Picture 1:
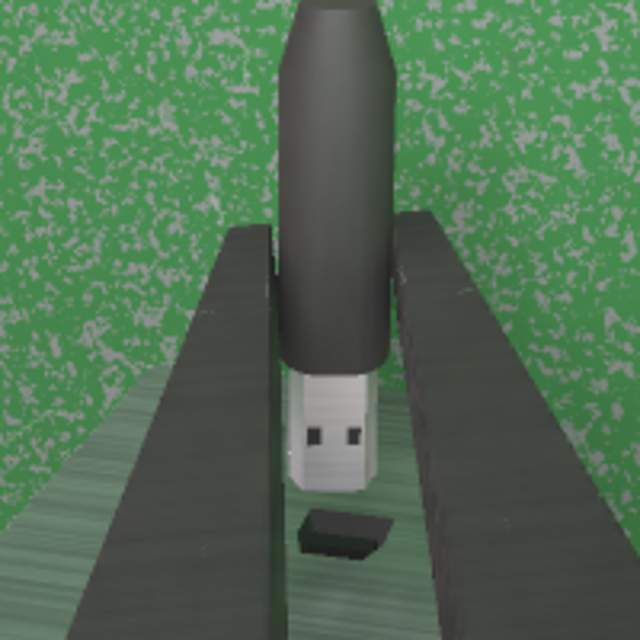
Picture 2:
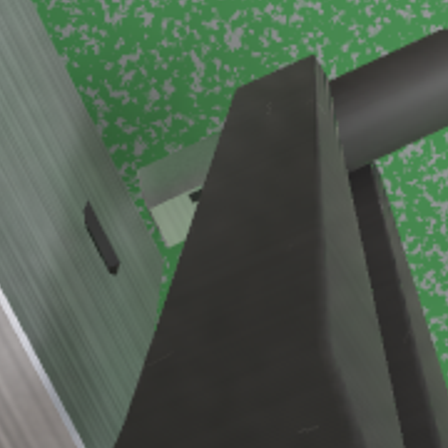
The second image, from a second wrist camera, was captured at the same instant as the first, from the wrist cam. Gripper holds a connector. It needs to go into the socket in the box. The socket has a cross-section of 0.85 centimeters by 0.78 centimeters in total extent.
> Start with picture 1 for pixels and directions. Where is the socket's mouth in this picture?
(342, 534)
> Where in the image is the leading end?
(331, 473)
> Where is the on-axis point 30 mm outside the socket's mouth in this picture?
(335, 239)
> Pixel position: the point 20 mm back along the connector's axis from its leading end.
(334, 272)
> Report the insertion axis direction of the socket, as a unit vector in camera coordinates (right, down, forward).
[0.01, 0.96, 0.28]
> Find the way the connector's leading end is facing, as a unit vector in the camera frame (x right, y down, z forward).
[-0.02, 0.97, 0.26]
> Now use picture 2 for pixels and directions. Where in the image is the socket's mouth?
(100, 240)
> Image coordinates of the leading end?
(154, 212)
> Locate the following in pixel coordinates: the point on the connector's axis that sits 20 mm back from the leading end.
(312, 138)
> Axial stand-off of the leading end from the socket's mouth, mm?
7 mm
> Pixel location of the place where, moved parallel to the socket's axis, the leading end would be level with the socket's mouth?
(97, 239)
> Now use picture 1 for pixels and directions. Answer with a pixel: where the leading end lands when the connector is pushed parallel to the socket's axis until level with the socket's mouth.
(333, 540)
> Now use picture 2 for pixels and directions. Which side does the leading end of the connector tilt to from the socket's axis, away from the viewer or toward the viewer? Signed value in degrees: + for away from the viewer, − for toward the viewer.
-2
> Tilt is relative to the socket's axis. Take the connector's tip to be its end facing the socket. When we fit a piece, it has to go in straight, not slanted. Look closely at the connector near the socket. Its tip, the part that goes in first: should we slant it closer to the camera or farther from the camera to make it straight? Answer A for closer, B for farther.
B
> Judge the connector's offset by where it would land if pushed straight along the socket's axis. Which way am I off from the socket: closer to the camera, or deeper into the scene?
Closer to the camera.
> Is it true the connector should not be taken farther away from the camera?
No
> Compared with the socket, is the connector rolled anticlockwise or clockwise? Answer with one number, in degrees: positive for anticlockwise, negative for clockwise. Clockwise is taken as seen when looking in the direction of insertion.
18
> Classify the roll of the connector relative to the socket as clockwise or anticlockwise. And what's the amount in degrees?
anticlockwise, 18 deg
